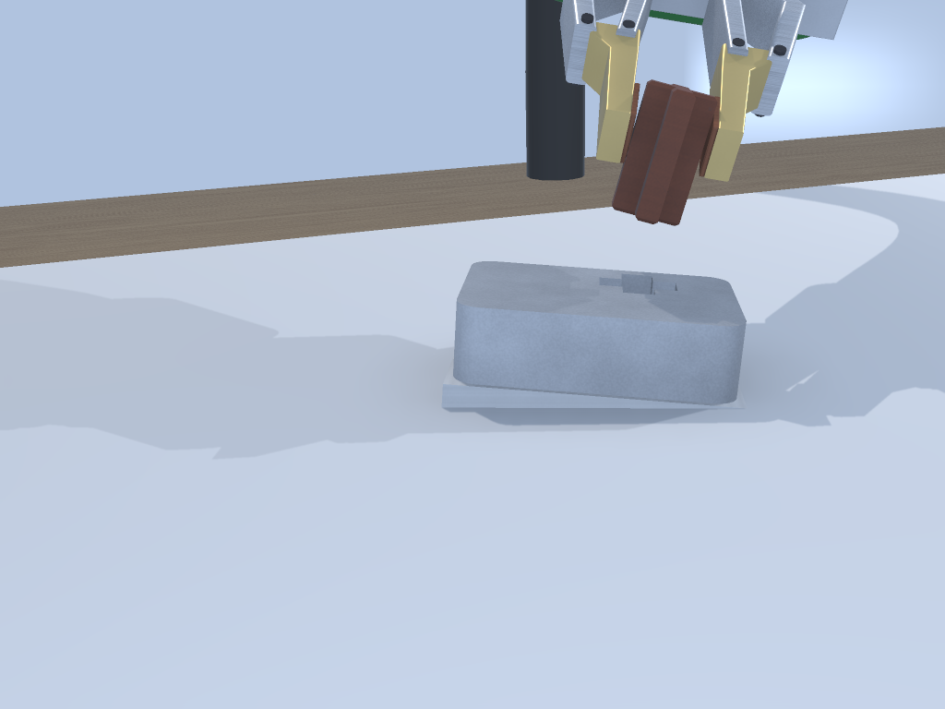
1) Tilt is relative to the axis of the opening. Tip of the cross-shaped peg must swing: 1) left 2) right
2
